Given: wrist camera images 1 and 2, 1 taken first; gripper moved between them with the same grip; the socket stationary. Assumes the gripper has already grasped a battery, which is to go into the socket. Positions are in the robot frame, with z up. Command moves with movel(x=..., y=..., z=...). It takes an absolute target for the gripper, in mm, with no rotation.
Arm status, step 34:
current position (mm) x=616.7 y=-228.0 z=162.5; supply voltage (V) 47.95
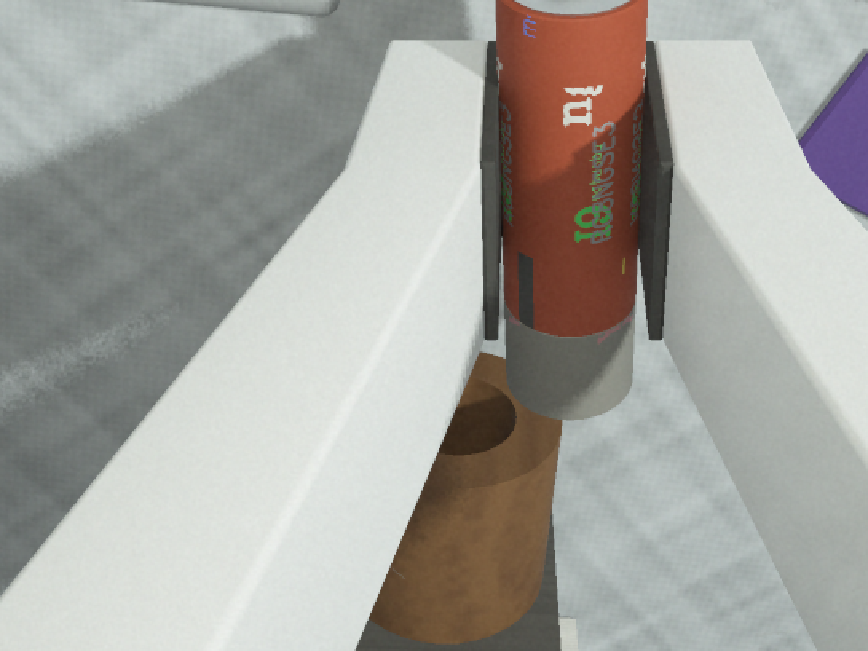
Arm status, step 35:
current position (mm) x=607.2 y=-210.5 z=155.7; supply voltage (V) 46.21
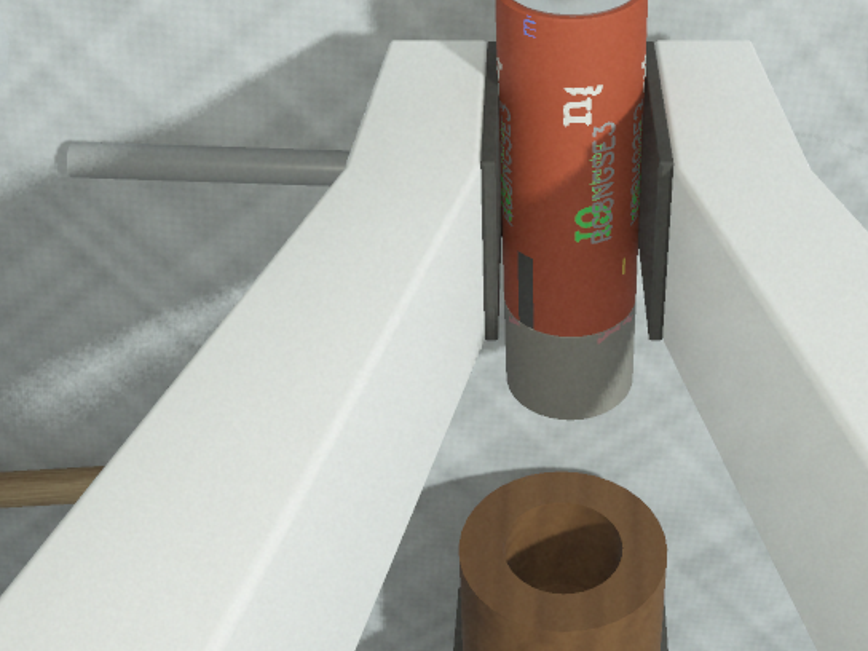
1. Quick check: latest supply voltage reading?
46.21 V
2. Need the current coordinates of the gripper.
x=607.2 y=-210.5 z=155.7
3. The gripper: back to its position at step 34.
movel(x=616.7, y=-228.0, z=162.5)
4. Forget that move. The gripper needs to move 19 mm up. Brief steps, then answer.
Now at x=607.2 y=-210.5 z=155.7
Move by x=0.0 y=0.0 z=19.0
x: 607.2 + 0.0 = 607.2
y: -210.5 + 0.0 = -210.5
z: 155.7 + 19.0 = 174.7
So: movel(x=607.2, y=-210.5, z=174.7)
